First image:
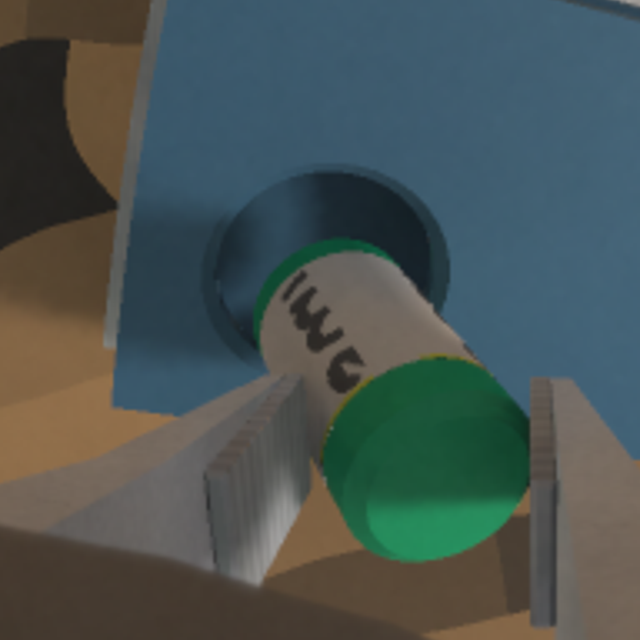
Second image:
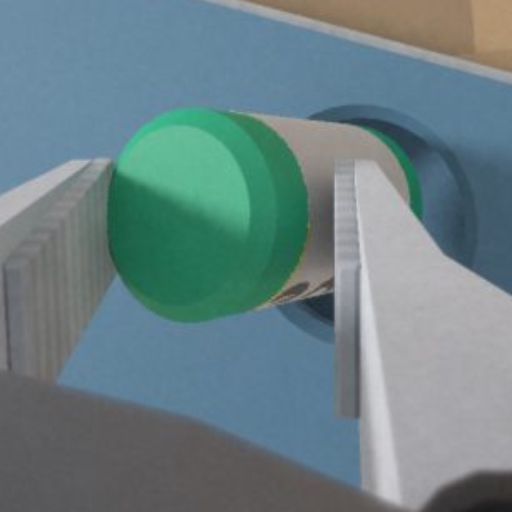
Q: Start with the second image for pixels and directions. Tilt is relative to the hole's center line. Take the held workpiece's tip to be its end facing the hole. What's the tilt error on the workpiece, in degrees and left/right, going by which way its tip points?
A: 12° right

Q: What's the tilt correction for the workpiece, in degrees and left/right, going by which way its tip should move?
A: 12° left

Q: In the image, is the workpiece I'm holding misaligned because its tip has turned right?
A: Yes

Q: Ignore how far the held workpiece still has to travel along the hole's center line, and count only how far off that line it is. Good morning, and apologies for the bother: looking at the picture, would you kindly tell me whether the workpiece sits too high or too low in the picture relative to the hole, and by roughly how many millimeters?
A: Too high, by 3.1 mm

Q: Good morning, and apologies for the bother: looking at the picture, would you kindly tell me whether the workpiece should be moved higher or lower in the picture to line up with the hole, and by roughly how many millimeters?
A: Lower, by 3.1 mm
